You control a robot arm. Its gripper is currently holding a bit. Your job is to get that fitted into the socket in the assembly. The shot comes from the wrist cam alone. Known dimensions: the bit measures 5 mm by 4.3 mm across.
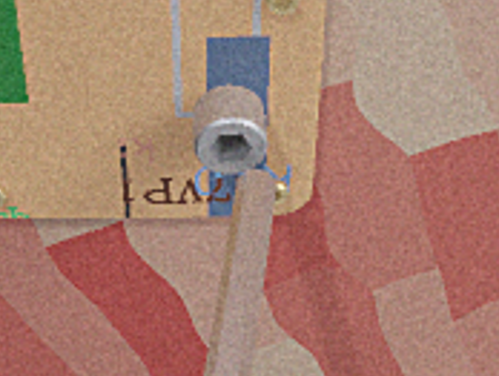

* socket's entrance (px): (231, 148)
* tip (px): (257, 179)
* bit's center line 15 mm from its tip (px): (242, 278)
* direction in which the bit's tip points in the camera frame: [0.15, -0.61, 0.77]
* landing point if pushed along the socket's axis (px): (256, 168)
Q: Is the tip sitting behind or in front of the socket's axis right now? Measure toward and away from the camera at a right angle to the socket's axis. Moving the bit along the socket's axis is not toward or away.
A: behind
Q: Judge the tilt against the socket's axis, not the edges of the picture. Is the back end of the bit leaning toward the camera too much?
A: No
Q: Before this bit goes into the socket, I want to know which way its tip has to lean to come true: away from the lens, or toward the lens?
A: Away from the lens
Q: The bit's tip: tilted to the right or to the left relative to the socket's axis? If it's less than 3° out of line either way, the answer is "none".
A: right
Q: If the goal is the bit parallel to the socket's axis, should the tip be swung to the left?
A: yes
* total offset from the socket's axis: 4.7 mm
